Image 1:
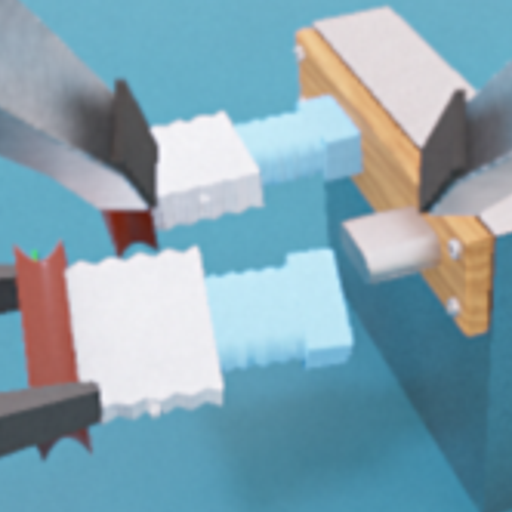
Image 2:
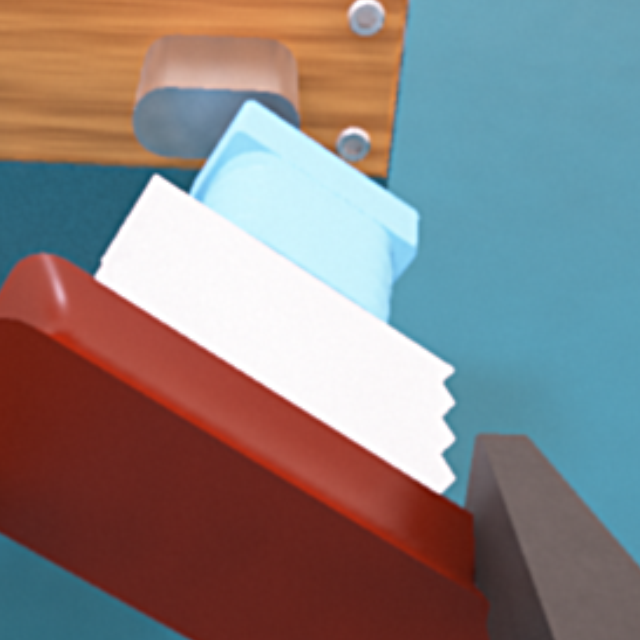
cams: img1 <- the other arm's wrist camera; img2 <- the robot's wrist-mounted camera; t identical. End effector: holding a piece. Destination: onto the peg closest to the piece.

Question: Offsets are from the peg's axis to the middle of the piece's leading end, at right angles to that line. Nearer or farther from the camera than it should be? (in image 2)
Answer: farther

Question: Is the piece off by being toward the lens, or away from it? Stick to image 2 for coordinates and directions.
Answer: Away from the lens, 6.0 mm.

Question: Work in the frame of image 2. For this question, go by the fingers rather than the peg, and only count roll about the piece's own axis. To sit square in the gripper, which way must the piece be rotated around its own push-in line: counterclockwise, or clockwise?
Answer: It must be rotated counterclockwise, by 29.8 degrees.

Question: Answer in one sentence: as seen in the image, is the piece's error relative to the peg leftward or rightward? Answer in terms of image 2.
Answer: Its error is rightward.

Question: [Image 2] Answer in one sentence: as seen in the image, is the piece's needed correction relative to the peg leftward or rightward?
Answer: Its needed correction is leftward.

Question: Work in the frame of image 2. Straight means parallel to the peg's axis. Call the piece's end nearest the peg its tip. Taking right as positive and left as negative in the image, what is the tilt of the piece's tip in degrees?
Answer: 6.5°

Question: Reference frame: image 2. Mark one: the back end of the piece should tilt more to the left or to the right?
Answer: right

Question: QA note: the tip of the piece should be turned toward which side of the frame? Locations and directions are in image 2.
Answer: Left

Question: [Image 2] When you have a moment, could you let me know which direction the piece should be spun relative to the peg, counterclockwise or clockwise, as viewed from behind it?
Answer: Counterclockwise

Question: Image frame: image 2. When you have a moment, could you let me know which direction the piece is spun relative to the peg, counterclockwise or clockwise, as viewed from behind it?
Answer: Clockwise

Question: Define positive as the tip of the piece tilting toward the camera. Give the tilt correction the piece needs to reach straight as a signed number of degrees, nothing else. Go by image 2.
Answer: 3.3

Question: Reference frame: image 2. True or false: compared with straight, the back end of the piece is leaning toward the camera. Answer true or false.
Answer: true
